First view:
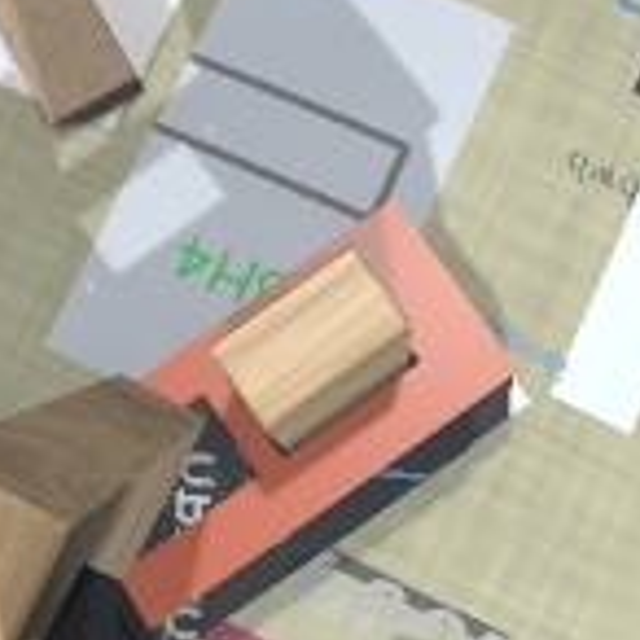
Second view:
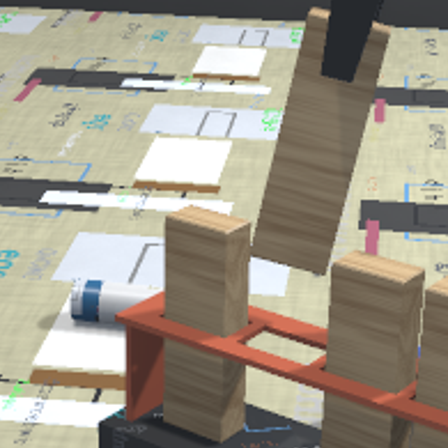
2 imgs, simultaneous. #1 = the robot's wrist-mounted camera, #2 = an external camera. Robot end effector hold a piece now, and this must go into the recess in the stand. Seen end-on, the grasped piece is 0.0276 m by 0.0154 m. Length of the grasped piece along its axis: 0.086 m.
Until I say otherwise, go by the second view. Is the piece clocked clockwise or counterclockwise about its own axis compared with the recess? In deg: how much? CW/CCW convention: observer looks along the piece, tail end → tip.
27° counterclockwise
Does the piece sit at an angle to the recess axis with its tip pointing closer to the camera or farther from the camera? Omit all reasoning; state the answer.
Closer
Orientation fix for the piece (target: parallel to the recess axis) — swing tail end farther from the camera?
No
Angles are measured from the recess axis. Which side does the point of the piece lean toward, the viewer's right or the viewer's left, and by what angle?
The viewer's left, 11°
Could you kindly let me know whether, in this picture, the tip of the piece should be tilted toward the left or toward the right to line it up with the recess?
The tip should be tilted toward the right.
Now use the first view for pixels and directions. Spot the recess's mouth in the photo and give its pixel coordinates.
(163, 481)
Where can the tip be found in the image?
(126, 472)
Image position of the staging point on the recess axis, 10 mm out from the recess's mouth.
(153, 479)
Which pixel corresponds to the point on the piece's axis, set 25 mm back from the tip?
(88, 500)
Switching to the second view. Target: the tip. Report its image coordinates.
(289, 260)
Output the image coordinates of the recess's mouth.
(285, 344)
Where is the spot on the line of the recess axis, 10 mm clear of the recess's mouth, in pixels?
(286, 319)
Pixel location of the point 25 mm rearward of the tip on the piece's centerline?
(306, 193)
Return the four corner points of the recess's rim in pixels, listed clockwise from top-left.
(235, 342), (264, 325), (334, 347), (307, 365)
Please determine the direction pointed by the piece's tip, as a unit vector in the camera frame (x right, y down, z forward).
[-0.22, 0.91, 0.35]
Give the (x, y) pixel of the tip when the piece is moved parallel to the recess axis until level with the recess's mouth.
(285, 345)
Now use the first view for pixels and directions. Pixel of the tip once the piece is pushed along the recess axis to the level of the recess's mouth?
(162, 481)
